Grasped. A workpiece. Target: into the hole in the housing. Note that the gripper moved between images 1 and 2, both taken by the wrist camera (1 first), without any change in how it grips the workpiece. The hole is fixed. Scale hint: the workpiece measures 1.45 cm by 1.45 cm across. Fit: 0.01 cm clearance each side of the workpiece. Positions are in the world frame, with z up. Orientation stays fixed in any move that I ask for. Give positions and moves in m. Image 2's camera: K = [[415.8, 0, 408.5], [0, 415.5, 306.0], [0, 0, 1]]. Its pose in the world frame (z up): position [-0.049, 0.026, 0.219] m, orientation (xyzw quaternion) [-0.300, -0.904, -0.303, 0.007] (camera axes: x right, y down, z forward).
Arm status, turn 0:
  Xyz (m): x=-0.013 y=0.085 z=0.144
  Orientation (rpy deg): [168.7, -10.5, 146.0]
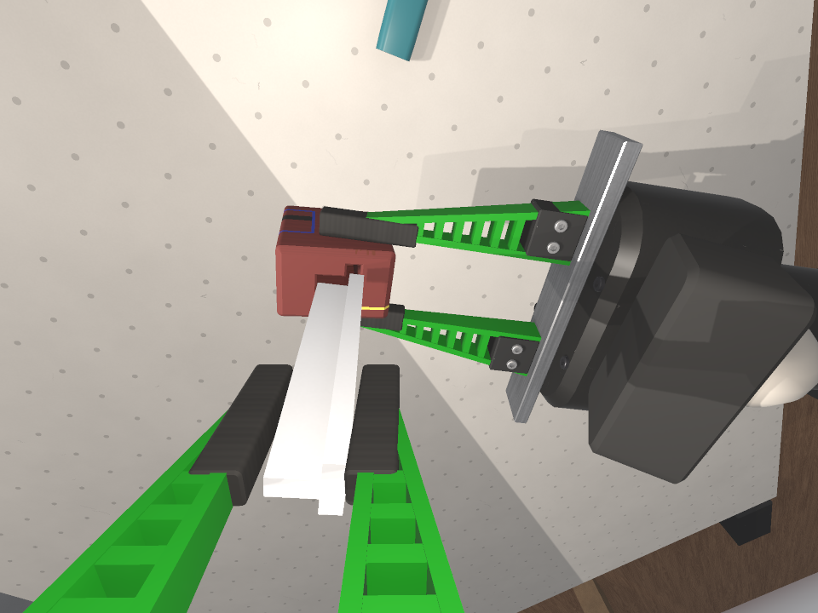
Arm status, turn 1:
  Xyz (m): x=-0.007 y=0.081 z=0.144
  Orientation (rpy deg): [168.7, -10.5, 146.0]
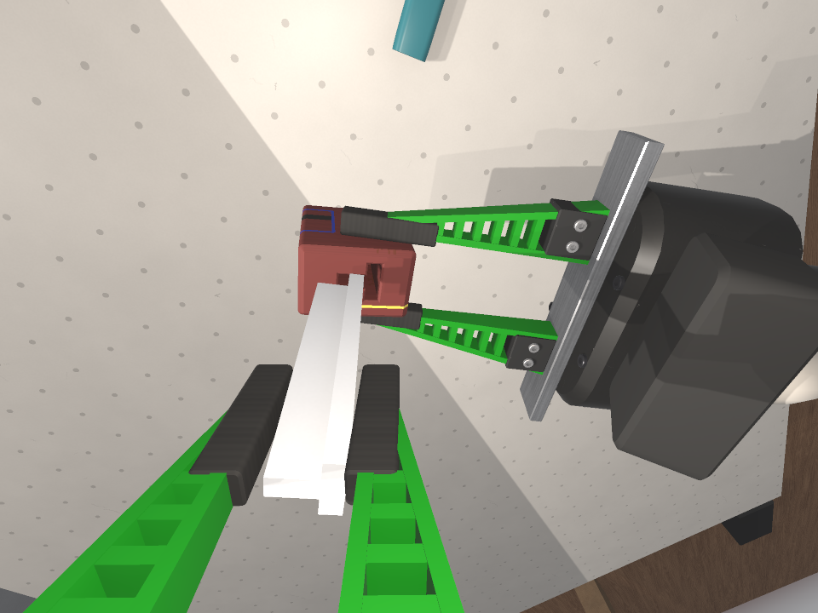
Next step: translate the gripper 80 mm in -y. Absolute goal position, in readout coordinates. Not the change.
x=-0.007 y=0.001 z=0.144
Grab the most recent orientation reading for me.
[168.7, -10.5, 146.0]
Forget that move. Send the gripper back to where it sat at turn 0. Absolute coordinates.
x=-0.013 y=0.085 z=0.144
